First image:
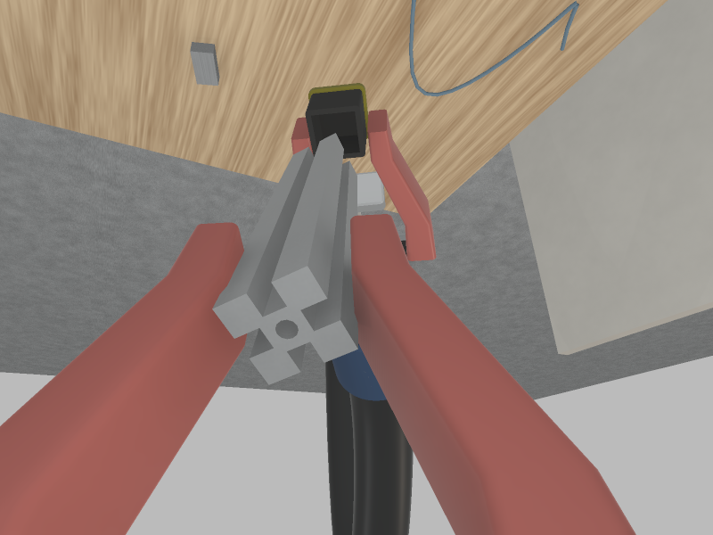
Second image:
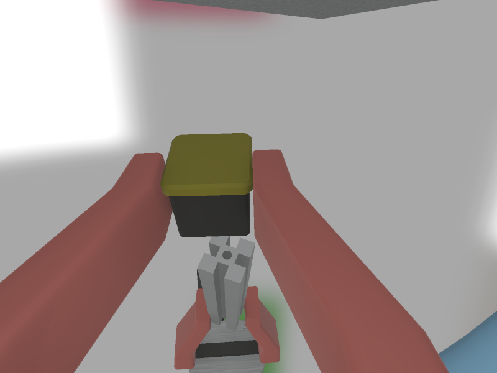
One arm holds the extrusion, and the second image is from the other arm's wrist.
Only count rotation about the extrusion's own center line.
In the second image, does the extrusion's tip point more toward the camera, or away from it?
toward
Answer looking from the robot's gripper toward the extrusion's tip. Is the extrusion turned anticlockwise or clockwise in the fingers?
anticlockwise
